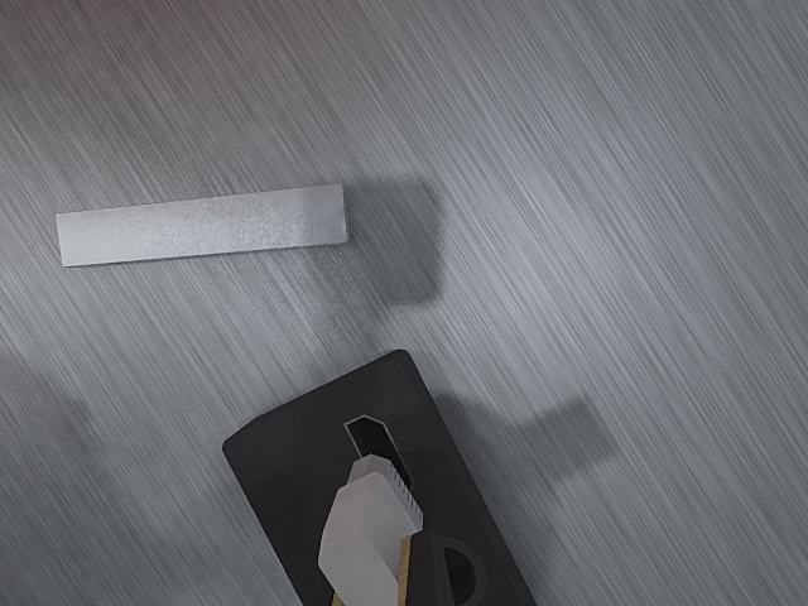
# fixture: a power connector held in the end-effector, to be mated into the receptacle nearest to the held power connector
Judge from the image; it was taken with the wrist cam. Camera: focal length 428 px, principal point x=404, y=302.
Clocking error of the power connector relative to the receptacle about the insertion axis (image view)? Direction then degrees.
CCW 2 deg
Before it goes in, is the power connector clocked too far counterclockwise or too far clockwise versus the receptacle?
counterclockwise
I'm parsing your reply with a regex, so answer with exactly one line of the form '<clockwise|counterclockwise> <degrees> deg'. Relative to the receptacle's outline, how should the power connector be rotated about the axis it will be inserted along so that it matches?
clockwise 2 deg
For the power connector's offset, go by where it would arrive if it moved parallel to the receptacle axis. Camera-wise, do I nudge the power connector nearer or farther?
nearer
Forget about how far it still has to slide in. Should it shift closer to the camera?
Yes
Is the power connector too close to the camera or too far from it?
Too far
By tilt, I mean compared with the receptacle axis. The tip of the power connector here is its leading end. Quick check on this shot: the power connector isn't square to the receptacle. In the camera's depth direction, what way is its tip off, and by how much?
Toward the camera, 5°
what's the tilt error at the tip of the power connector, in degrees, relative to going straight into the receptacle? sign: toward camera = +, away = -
+5°
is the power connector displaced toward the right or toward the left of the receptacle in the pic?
toward the right
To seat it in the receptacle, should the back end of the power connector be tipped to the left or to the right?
left
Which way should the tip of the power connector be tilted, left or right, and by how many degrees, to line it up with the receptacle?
Right, 5 degrees
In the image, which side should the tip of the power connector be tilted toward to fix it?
Right
